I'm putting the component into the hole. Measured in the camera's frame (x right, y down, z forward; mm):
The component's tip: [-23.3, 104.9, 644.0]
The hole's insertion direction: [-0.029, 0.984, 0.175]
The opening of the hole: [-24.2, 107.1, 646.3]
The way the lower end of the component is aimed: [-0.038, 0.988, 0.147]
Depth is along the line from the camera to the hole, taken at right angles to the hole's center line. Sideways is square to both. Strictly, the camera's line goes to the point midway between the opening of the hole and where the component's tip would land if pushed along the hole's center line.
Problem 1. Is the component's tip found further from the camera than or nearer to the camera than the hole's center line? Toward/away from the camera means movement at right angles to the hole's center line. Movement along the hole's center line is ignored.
Nearer

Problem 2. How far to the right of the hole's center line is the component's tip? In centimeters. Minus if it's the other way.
0.07

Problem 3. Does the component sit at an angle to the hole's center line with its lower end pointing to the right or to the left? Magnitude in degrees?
1° left

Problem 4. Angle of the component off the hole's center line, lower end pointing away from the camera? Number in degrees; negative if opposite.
-2
